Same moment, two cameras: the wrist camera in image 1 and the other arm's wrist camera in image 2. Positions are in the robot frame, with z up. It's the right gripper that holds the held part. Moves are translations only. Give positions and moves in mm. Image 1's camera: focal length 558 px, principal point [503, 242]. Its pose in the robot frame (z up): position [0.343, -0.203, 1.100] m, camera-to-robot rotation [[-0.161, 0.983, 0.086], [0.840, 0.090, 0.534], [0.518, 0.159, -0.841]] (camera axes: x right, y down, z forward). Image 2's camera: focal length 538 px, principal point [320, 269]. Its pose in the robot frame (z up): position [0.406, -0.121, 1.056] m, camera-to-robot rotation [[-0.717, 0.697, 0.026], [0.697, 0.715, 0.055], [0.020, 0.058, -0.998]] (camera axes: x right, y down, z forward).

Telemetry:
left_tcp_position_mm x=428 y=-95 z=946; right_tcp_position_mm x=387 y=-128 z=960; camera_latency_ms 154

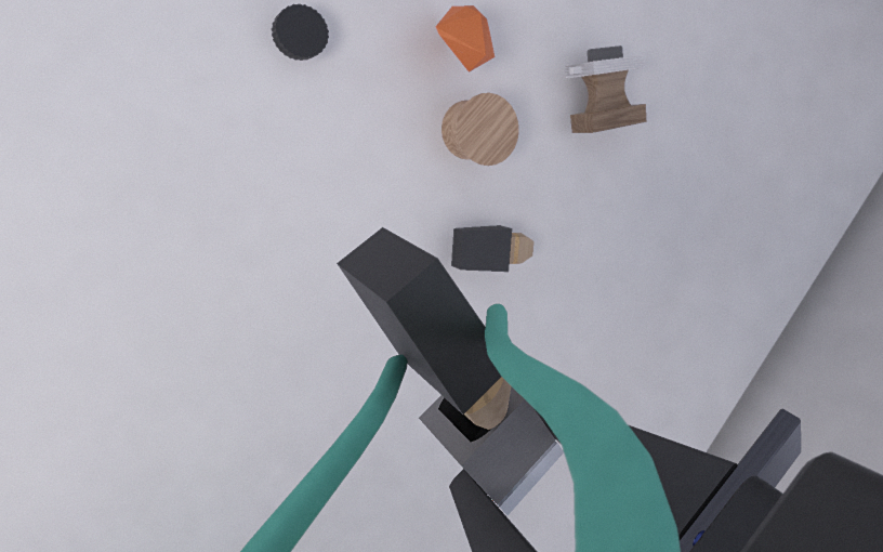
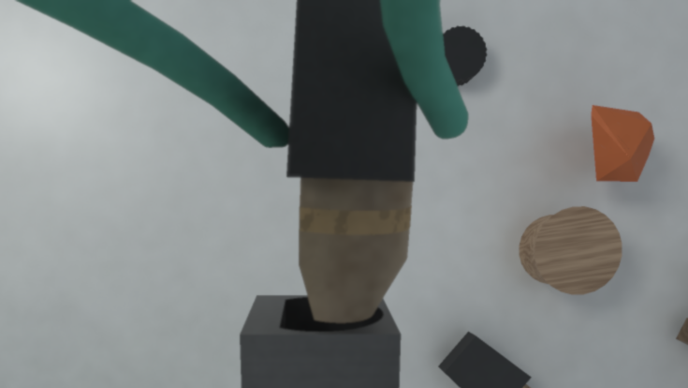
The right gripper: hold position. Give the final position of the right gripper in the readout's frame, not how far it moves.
x=387 y=-128 z=960
